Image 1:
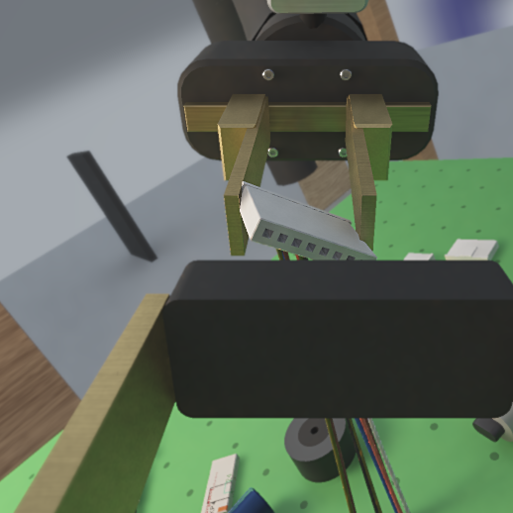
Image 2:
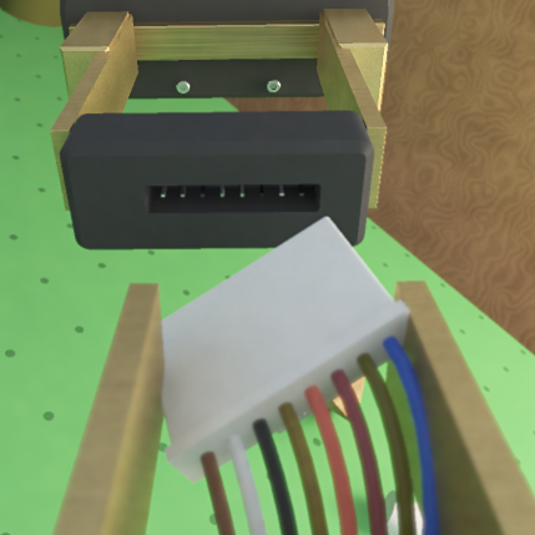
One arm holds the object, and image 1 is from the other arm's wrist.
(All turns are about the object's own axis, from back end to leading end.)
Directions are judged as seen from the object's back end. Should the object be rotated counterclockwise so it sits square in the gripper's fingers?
no

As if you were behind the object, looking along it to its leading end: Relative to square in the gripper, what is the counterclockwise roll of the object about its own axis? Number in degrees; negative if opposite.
27

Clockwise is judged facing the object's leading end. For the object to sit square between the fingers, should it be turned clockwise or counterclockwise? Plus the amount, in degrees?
counterclockwise, 27°

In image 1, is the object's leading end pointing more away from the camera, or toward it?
toward
